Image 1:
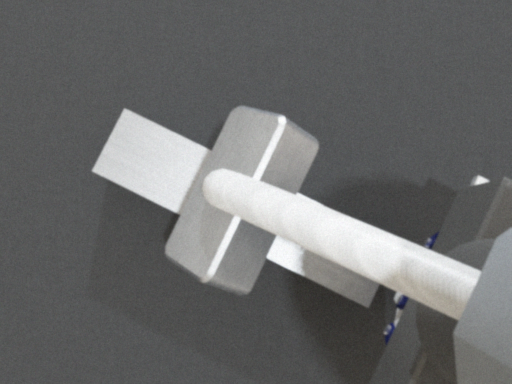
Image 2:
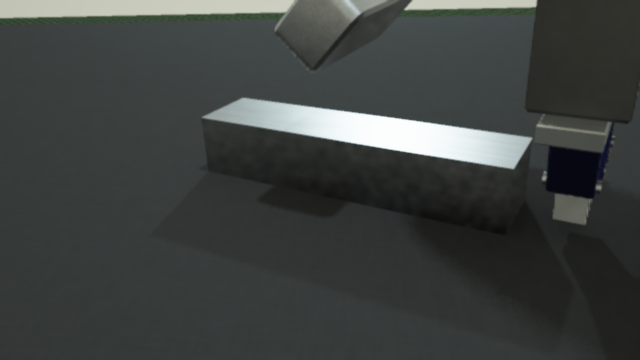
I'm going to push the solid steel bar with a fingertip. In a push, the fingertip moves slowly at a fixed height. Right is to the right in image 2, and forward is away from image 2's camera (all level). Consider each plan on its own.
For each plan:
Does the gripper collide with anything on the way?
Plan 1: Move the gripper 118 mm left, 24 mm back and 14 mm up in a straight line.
Yes.
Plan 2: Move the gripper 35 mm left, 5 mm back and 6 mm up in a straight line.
Yes.
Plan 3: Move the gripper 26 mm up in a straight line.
No.
